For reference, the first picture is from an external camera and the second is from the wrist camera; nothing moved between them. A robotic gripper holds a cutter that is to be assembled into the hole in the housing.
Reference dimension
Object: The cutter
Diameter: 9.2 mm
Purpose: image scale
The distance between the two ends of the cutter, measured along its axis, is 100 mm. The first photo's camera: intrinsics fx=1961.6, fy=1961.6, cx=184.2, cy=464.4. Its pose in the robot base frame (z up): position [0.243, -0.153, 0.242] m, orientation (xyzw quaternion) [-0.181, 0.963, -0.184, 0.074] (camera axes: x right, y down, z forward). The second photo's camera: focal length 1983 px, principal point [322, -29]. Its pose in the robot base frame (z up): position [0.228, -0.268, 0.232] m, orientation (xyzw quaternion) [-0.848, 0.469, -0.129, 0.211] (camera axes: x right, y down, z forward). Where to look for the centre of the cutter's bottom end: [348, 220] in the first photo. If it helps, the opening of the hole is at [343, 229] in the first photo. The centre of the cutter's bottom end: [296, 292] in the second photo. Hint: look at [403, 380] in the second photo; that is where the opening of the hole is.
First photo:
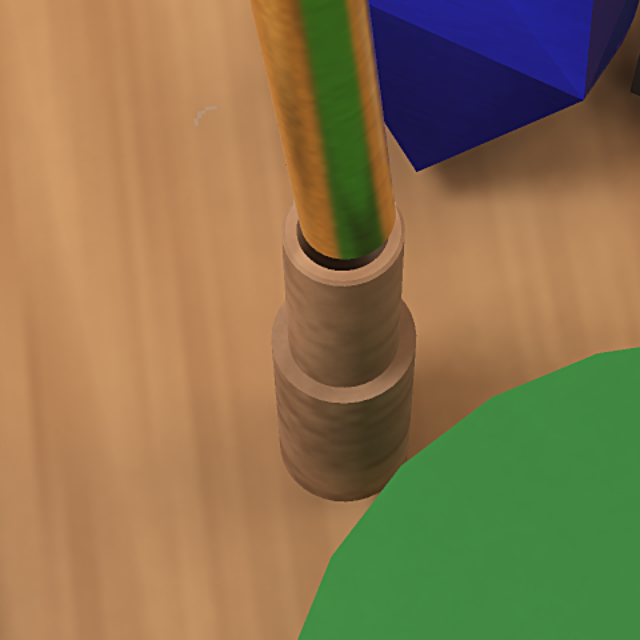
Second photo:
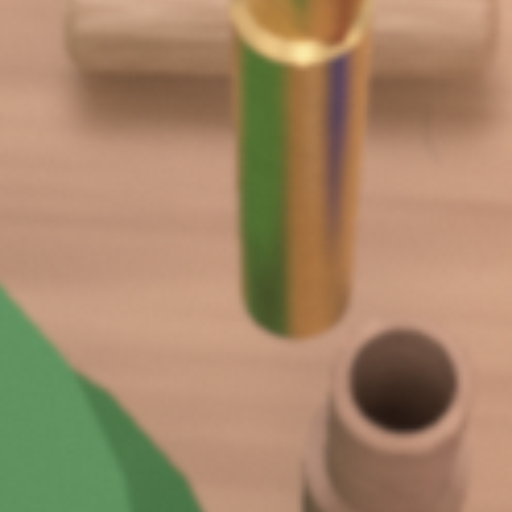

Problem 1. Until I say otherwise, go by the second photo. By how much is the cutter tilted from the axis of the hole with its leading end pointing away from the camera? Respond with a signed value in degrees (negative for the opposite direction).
-5

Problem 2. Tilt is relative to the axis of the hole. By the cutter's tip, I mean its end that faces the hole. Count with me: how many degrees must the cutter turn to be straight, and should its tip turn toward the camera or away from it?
5 degrees, away from the camera.

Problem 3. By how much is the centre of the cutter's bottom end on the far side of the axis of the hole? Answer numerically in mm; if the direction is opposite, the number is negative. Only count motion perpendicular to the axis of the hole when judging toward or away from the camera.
0.3

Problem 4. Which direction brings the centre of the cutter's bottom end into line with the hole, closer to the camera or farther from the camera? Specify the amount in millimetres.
Closer, 0.3 mm
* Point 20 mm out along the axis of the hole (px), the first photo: [342, 128]
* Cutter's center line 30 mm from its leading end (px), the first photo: [317, 45]
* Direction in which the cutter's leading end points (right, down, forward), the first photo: [0.16, 0.36, 0.92]
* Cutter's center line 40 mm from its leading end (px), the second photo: [301, 35]
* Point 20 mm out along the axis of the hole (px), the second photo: [417, 307]
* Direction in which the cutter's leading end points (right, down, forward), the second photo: [-0.02, 0.55, 0.83]
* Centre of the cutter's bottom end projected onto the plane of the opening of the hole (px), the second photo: [294, 364]
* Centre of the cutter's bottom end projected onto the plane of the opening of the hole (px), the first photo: [348, 312]

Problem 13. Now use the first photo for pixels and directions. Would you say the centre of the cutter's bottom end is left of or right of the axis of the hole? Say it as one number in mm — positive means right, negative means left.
0.5

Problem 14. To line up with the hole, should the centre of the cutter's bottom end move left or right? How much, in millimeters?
Left, 0.5 mm

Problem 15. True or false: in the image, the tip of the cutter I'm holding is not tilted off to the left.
True

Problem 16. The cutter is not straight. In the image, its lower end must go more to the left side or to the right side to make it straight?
left
